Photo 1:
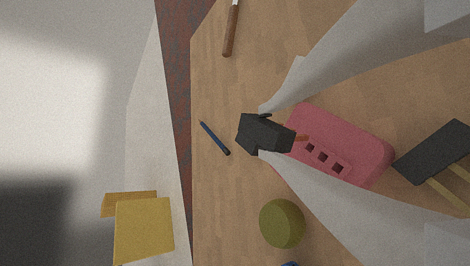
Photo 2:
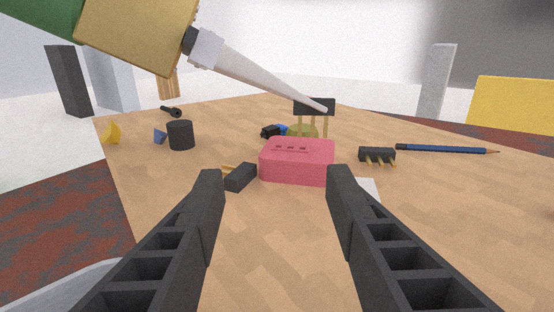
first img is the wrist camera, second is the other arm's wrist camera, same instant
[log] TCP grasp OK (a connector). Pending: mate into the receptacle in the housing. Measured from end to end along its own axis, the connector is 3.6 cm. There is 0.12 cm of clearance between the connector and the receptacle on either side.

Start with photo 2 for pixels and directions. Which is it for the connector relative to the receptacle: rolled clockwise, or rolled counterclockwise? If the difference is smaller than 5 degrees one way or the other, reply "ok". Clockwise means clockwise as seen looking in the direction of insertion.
counterclockwise
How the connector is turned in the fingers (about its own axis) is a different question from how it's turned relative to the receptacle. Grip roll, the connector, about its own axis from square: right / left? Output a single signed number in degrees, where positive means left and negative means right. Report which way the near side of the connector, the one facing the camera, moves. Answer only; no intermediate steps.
21.9
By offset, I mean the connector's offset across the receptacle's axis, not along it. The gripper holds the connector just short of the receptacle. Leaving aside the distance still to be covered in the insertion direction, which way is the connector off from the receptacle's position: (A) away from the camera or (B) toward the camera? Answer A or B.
B
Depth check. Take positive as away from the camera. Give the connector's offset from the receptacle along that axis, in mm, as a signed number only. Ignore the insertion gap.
-9
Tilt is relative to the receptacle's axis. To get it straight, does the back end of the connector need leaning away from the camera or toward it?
Toward the camera
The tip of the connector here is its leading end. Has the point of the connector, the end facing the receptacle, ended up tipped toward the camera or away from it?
Toward the camera
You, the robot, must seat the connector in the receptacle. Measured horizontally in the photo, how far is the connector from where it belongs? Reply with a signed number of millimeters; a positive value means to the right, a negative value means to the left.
+21 mm
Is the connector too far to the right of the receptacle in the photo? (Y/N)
Y
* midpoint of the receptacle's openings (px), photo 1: (322, 157)
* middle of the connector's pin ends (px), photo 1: (293, 130)
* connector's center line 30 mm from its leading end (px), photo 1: (262, 131)
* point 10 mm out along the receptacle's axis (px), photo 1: (314, 156)
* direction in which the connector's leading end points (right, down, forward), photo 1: [0.83, -0.02, 0.56]
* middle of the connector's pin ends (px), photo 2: (312, 137)
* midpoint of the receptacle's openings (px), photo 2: (290, 147)
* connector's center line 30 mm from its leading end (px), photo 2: (313, 105)
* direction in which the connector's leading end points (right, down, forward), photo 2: [-0.01, 0.96, 0.27]
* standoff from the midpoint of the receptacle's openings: 0.015 m
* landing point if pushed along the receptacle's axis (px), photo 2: (311, 151)
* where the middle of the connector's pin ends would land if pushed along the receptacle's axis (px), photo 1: (304, 133)
